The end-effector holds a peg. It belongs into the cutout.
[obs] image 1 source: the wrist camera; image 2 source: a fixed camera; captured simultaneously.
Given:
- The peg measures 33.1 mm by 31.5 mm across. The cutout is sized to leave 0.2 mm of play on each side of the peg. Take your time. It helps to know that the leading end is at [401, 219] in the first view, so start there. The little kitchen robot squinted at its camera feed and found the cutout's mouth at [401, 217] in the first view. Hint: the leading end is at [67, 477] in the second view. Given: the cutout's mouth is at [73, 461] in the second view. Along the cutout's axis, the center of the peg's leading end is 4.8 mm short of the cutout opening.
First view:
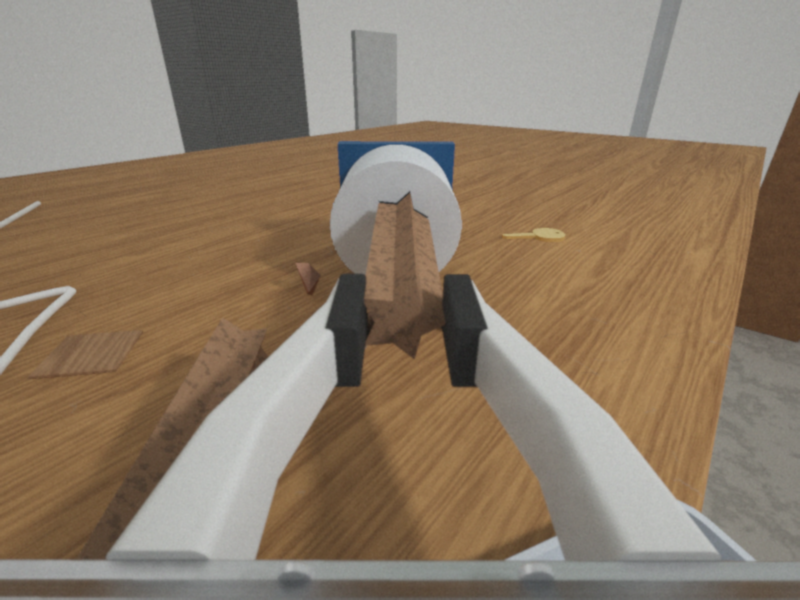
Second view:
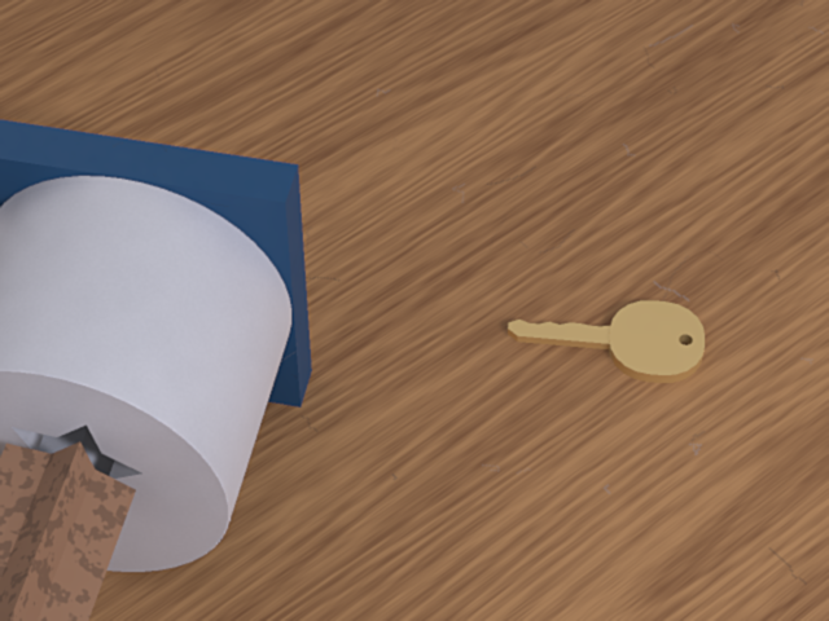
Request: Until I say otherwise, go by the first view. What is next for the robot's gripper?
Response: It's lined up and straight, so push it straight in.
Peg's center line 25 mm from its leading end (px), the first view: [401, 232]
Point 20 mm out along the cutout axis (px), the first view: [401, 227]
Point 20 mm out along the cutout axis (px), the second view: [48, 528]
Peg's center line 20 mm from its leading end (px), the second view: [41, 545]
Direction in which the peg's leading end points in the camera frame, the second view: [0.21, -0.76, 0.62]
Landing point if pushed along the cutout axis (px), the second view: [74, 461]
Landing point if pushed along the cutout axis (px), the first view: [401, 217]
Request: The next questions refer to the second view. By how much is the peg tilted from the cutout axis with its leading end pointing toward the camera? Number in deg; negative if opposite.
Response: 0
